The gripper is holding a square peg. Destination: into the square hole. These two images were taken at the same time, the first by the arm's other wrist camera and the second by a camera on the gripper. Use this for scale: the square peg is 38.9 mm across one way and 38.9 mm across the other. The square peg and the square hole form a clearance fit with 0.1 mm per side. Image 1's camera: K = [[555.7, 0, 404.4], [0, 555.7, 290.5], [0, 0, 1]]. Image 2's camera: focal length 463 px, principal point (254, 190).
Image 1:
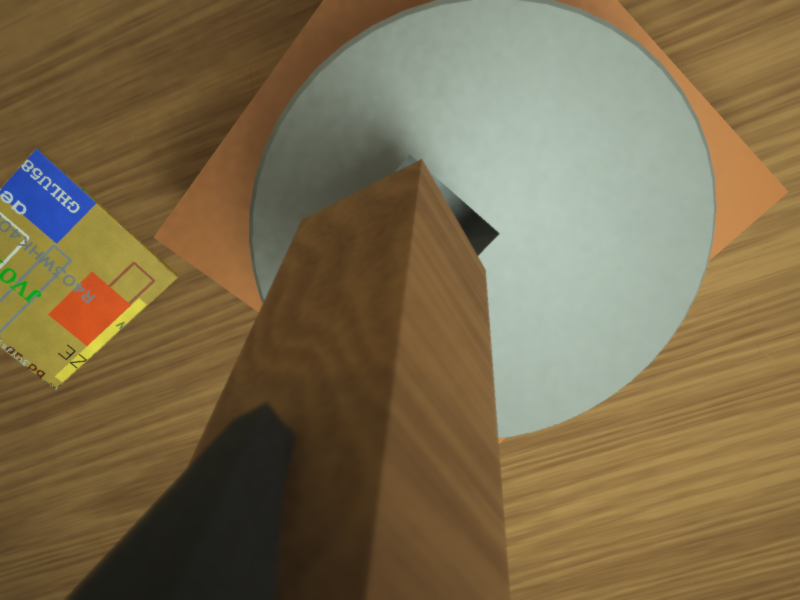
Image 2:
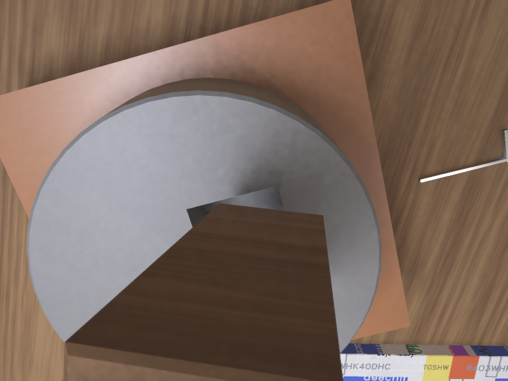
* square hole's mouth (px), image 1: (415, 239)
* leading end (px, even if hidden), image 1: (395, 243)
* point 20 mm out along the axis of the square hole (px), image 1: (416, 260)
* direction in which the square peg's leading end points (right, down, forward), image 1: [0.08, -0.59, 0.80]
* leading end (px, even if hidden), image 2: (266, 258)
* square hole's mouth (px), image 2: (244, 239)
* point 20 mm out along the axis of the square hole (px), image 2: (244, 261)
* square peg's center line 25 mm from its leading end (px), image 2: (258, 280)
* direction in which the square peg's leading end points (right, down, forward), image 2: [0.12, -0.15, 0.98]
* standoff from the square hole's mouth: 21.1 mm
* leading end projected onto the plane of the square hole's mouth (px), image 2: (263, 234)
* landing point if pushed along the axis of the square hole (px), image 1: (396, 222)

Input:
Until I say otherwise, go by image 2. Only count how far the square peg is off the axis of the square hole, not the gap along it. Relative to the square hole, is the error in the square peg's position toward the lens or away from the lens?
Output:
Toward the lens

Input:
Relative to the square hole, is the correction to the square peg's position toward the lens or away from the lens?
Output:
Away from the lens

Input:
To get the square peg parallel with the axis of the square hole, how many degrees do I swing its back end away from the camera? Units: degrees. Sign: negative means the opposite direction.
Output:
11

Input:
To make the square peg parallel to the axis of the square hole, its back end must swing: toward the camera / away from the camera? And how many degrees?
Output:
11° away

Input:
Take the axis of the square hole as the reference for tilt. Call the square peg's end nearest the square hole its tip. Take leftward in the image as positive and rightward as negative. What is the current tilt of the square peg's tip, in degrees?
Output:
-8°

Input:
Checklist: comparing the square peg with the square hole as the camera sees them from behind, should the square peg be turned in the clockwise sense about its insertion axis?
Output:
No

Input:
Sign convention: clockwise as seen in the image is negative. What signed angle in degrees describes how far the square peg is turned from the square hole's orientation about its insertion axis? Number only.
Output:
-20

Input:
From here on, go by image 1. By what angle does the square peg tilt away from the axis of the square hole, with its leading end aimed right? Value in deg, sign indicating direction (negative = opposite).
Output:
5
